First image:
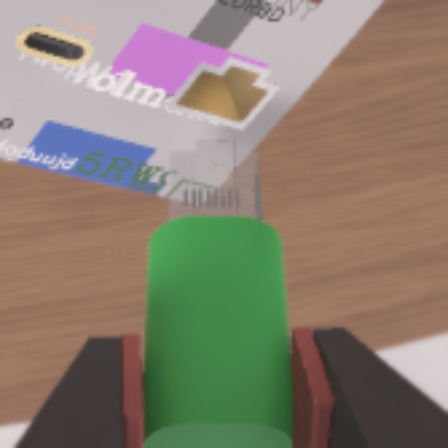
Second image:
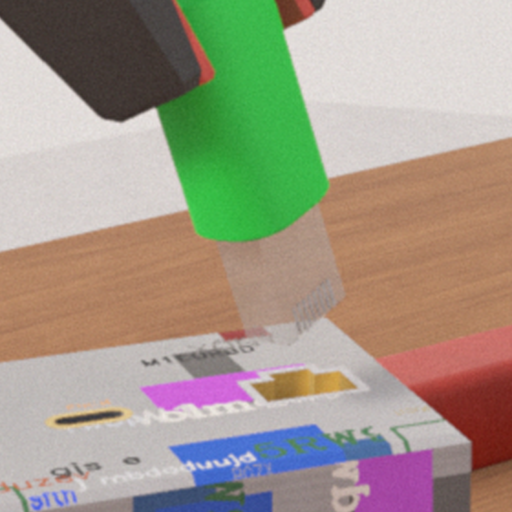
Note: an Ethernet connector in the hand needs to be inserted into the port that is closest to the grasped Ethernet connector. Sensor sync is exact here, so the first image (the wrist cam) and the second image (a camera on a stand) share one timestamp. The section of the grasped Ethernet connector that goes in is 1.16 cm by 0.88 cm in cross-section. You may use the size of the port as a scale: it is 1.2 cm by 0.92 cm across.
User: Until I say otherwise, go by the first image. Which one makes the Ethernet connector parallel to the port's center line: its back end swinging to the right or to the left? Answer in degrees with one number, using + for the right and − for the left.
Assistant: +12

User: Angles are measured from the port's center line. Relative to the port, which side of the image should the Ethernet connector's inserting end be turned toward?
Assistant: Left

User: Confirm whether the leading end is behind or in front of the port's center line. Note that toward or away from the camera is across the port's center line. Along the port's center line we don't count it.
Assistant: Behind

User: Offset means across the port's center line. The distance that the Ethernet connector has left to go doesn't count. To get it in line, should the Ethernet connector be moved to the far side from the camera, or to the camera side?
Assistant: To the camera side, 1 mm.

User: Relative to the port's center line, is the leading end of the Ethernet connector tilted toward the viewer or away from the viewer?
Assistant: Away

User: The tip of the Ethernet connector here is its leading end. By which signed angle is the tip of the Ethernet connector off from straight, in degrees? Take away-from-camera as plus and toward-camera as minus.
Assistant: +11°

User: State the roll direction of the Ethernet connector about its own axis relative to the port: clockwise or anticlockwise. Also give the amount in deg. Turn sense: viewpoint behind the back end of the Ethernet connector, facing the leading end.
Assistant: Anticlockwise, 32°

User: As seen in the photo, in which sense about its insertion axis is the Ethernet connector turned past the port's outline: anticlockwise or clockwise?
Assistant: anticlockwise
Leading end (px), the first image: [212, 169]
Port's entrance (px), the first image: [222, 97]
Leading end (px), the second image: [297, 320]
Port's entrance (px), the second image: [304, 386]
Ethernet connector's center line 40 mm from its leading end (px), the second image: [203, 17]
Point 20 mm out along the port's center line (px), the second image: [301, 231]
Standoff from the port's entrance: 10 mm
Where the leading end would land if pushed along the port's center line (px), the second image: [299, 400]
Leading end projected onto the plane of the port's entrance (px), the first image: [193, 114]
